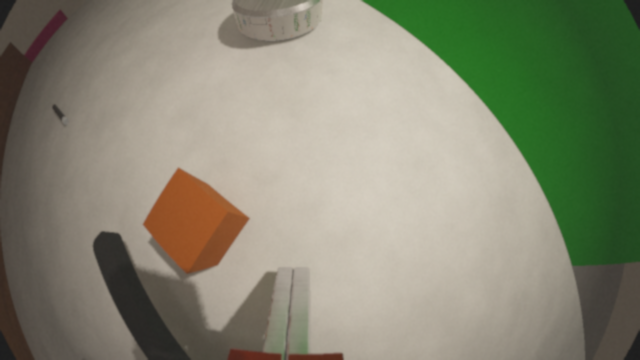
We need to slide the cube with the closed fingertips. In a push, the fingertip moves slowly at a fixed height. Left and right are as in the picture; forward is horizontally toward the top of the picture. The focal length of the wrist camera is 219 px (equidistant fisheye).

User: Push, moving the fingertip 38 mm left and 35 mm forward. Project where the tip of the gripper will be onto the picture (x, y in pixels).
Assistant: [231, 210]

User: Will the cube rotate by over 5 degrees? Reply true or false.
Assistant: true

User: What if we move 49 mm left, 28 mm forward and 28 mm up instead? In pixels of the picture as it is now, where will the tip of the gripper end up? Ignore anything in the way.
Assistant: [189, 217]

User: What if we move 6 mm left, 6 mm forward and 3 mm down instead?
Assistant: [285, 263]
